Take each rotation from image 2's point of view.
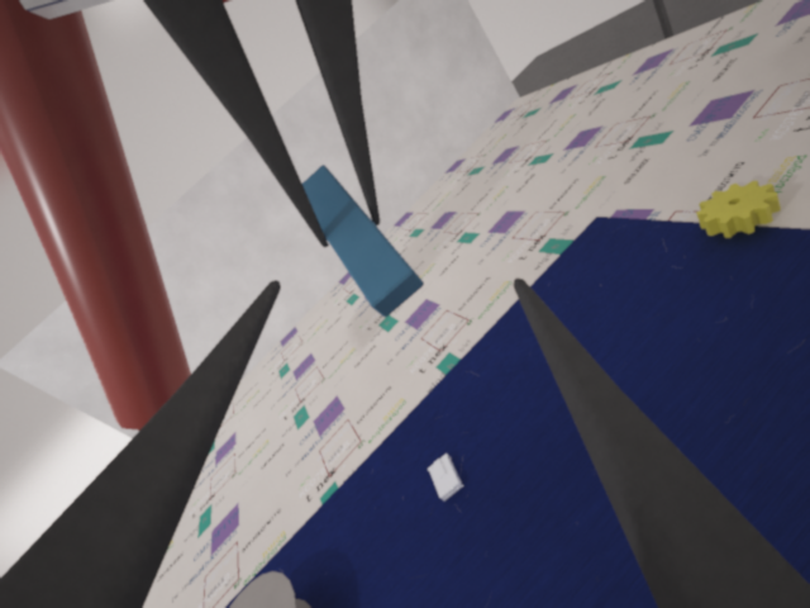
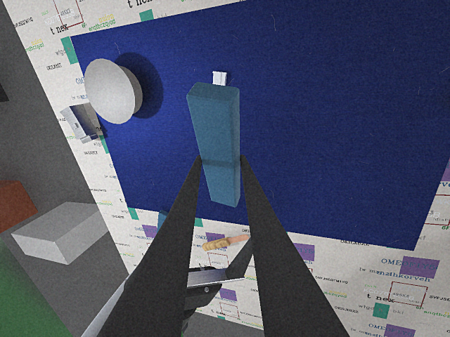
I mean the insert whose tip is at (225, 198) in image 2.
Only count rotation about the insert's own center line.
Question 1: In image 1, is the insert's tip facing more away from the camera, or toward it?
Toward
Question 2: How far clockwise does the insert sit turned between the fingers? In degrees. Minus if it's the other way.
20
